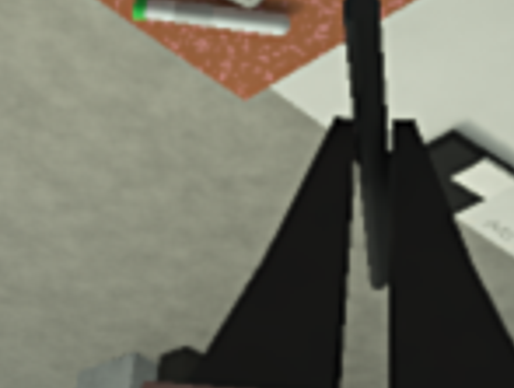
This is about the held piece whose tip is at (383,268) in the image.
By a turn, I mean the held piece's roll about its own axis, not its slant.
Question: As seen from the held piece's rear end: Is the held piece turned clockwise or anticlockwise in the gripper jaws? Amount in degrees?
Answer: Clockwise, 15.3°
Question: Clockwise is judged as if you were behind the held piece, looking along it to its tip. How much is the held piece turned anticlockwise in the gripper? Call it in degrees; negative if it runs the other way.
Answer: -15.3
